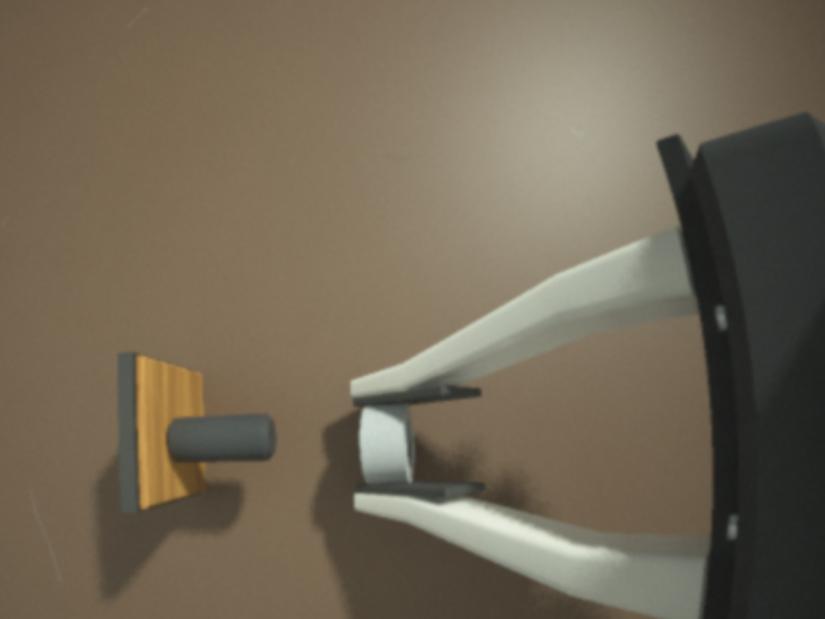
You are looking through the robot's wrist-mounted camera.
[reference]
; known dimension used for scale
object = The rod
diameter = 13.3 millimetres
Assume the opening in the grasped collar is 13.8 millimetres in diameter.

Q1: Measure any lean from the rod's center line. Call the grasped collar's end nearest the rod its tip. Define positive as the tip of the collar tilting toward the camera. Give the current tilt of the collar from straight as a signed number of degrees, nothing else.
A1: -9.4
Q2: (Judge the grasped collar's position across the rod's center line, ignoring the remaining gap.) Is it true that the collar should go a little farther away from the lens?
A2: No
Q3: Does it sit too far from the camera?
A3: Yes.
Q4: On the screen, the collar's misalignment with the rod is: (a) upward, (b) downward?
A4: (b) downward
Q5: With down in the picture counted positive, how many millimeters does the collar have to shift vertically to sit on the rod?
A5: -3.2 mm
